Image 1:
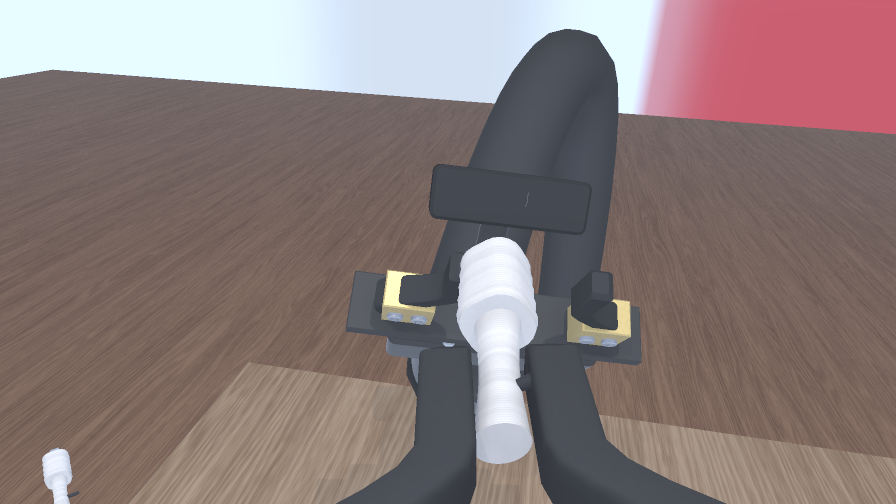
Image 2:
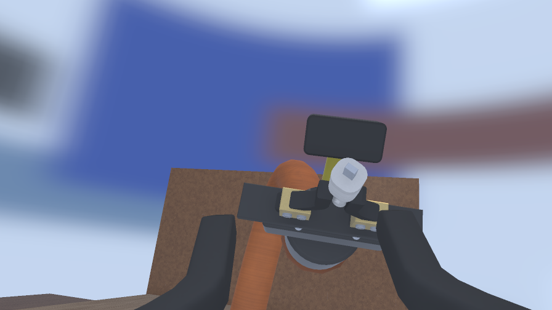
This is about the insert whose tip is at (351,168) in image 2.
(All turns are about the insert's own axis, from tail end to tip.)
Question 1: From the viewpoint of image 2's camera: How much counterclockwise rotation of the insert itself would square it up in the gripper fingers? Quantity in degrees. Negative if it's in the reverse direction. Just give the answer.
30

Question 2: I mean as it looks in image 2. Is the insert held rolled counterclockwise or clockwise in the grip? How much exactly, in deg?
30° clockwise

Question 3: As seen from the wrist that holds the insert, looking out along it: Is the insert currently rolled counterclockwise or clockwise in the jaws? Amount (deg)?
30° counterclockwise
